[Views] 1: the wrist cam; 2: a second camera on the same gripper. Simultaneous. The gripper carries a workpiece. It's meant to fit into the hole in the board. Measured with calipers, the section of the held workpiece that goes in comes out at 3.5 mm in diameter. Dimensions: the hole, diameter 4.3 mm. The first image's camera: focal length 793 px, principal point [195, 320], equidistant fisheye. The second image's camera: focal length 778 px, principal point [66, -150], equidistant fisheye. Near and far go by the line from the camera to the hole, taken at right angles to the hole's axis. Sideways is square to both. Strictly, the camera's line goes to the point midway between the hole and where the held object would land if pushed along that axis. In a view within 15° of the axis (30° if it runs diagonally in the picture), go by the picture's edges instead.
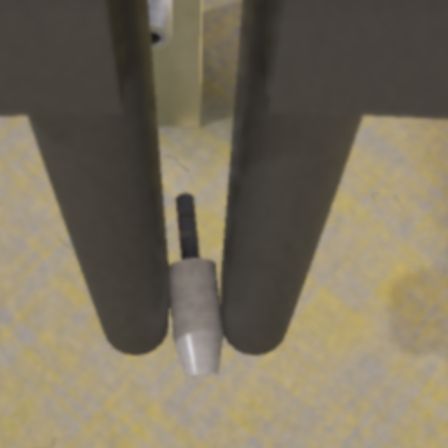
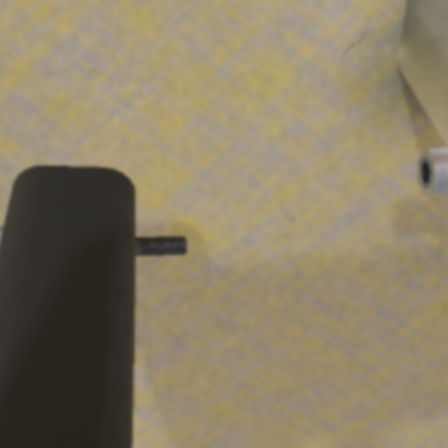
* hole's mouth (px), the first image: [151, 38]
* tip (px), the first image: [184, 195]
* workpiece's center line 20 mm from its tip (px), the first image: [194, 298]
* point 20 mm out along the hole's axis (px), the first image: [149, 112]
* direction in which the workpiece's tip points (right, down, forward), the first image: [-0.09, -0.96, 0.25]
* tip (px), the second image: [187, 245]
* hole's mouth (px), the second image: [425, 172]
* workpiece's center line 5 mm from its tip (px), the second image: [157, 246]
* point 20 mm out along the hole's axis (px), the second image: [321, 180]
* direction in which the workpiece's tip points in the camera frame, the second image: [0.98, -0.07, -0.17]
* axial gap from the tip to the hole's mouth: 44 mm
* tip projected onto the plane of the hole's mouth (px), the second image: [429, 230]
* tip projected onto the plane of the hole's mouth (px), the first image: [185, 15]

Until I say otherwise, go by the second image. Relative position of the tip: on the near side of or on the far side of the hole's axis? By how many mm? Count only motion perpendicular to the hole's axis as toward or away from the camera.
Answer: near side, 1 mm

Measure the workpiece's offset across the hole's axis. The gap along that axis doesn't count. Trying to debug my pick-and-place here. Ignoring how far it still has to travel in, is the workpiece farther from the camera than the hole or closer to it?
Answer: Closer

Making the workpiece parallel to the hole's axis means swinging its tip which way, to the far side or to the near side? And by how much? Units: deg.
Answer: far side, 6°

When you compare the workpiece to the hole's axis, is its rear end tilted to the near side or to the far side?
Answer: far side

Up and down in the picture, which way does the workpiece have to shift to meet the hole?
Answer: Up

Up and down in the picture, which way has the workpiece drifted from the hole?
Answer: Down

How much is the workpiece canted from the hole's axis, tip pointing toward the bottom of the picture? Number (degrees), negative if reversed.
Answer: -2

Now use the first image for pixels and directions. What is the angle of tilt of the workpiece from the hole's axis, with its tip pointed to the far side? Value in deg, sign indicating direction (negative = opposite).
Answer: -4

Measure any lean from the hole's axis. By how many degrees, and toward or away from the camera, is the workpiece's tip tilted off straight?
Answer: 4 degrees, toward the camera.
